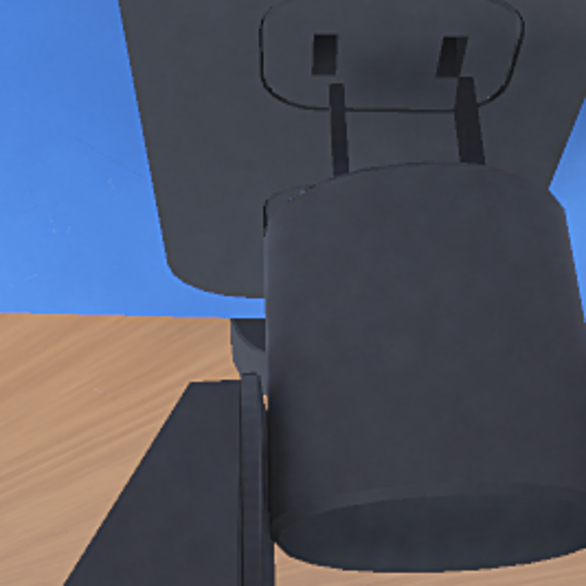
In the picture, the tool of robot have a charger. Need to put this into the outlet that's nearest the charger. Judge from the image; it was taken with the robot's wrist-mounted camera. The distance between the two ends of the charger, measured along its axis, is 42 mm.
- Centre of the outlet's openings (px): [388, 56]
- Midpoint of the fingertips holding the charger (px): [428, 398]
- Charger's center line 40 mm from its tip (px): [439, 508]
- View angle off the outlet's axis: 54.7 degrees
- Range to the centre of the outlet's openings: 11.6 cm
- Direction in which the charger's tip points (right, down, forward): [-0.02, -0.82, 0.57]
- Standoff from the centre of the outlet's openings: 3 mm
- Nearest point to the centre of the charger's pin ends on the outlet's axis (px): [389, 82]
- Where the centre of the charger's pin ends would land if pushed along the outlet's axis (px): [398, 69]
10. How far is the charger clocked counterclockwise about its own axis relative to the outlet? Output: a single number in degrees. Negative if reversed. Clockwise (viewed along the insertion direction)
3.3
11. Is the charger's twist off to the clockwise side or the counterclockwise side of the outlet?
counterclockwise
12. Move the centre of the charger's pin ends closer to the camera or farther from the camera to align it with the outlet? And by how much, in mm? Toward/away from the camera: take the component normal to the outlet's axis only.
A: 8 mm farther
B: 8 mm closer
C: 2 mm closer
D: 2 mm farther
C
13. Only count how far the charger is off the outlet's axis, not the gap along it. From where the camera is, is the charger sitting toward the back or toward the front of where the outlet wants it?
back
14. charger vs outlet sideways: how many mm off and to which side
1 mm, right
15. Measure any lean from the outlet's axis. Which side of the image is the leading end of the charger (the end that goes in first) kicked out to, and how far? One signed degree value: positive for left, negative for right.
2.5°
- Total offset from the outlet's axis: 3 mm
